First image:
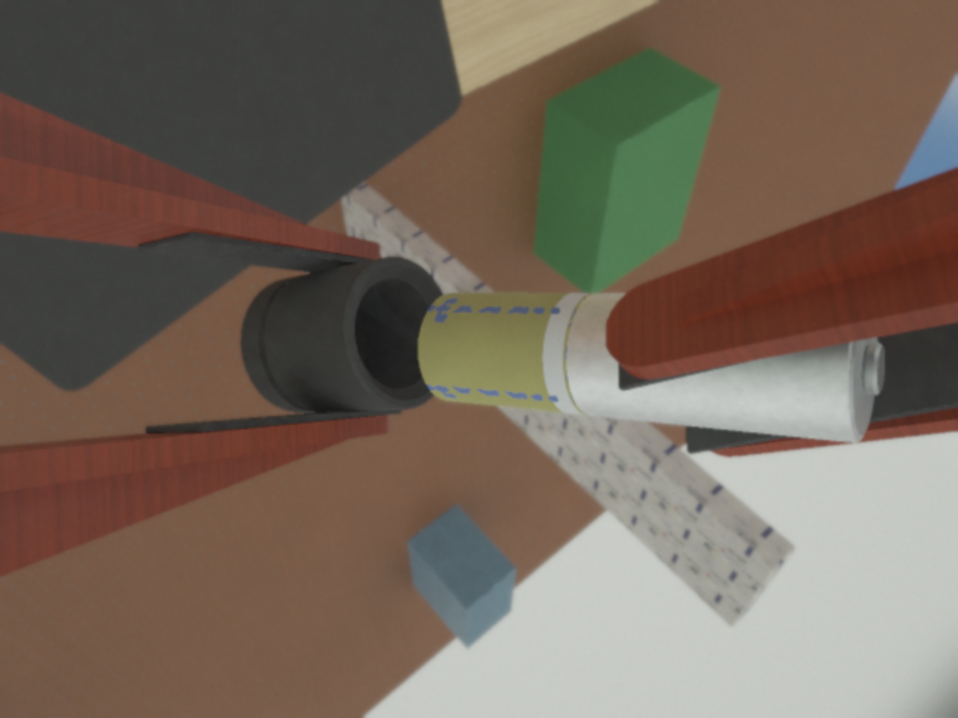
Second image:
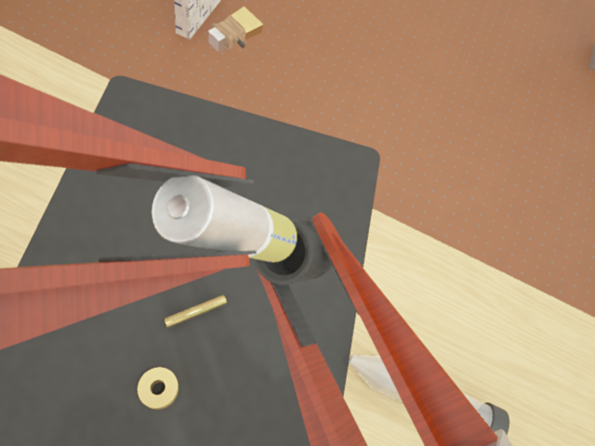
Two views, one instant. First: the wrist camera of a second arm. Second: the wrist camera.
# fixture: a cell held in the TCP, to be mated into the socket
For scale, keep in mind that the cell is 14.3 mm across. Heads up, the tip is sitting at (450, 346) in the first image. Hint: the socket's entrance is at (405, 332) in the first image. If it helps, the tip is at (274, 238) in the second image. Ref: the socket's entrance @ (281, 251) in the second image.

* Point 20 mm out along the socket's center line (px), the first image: (526, 318)
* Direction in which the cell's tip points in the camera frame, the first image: [-0.82, -0.05, 0.58]
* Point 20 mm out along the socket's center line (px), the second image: (249, 253)
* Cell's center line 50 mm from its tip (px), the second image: (180, 207)
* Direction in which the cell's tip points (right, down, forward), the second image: [0.34, 0.15, 0.93]
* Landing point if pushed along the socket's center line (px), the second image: (281, 238)
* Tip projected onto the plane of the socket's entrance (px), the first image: (424, 349)

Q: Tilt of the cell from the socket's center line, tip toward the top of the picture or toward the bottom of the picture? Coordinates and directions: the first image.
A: Up

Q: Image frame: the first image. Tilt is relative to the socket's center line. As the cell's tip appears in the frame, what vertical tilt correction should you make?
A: Tip tilted down

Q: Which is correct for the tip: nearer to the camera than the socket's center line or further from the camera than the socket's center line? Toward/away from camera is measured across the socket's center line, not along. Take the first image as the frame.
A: Further

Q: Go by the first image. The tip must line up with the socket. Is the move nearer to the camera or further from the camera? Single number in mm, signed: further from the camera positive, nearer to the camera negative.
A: -3.3

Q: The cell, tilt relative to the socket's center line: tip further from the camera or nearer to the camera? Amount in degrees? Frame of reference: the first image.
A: Nearer, 4 degrees

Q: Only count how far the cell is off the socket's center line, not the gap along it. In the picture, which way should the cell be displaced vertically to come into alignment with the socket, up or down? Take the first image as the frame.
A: Up
